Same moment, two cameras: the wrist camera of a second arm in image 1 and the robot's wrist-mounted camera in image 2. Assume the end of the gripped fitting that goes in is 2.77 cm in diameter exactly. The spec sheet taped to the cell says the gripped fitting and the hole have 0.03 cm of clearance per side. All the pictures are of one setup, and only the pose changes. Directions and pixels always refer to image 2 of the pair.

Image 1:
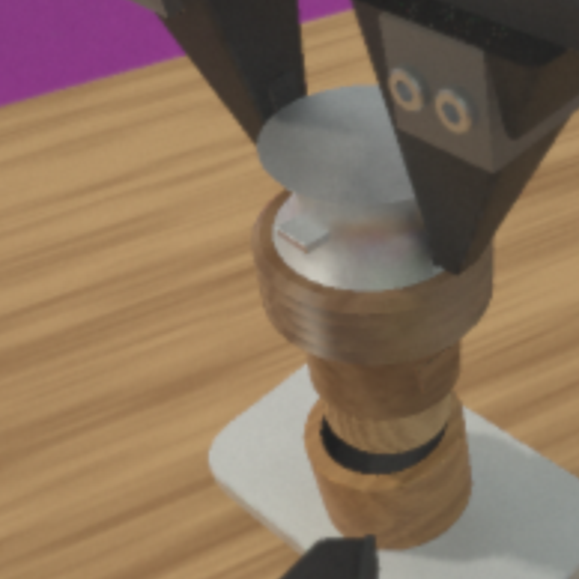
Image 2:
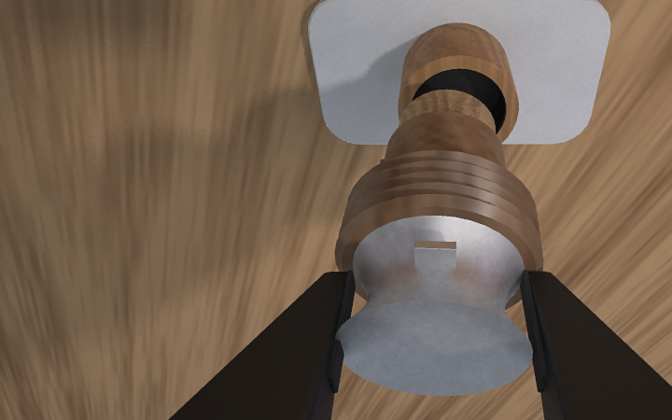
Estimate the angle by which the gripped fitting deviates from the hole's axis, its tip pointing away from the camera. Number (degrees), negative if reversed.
-4
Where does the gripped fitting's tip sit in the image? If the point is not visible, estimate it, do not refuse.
(447, 128)
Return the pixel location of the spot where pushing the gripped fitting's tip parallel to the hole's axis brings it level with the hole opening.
(446, 112)

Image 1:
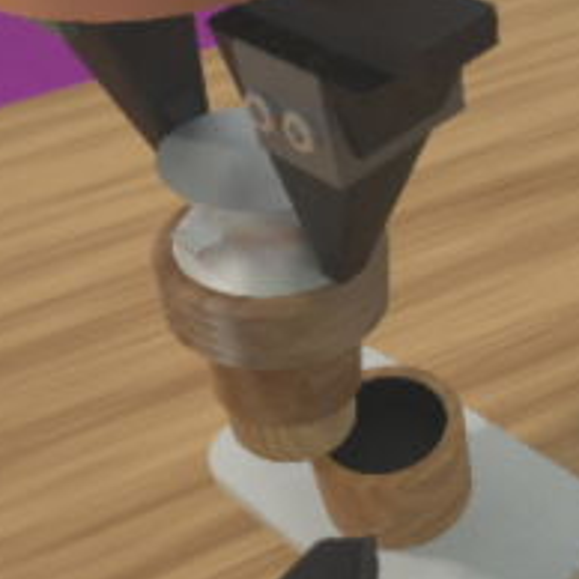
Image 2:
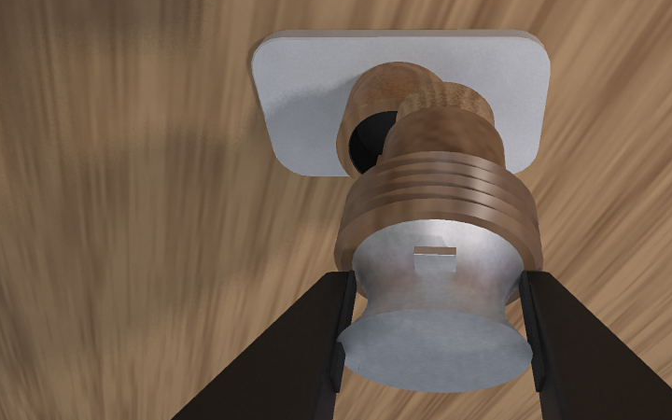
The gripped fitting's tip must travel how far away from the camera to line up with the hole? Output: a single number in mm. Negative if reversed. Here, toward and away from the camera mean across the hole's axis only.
+14.2
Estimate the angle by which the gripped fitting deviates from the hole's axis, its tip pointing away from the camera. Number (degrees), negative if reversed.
-8
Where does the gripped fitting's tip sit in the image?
(445, 120)
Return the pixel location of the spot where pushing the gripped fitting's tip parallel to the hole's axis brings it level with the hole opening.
(445, 115)
